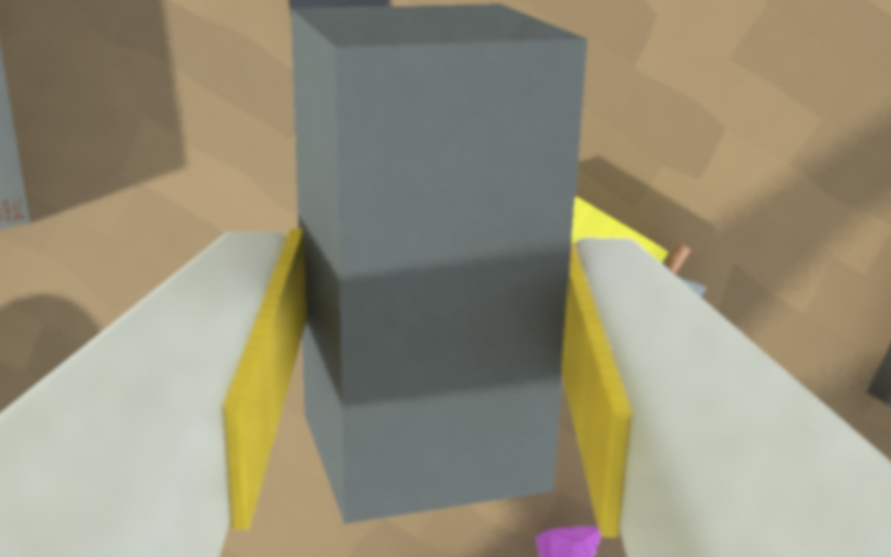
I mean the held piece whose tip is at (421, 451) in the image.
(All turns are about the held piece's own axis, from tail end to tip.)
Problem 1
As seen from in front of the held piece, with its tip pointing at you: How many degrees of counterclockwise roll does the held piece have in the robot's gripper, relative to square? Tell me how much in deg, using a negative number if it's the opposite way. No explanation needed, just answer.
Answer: -17
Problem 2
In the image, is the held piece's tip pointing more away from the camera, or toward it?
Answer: Away
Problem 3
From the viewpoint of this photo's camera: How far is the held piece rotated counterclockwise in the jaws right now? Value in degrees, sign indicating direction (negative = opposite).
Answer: +17
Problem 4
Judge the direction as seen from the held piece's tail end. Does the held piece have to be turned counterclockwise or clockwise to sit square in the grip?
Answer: Clockwise
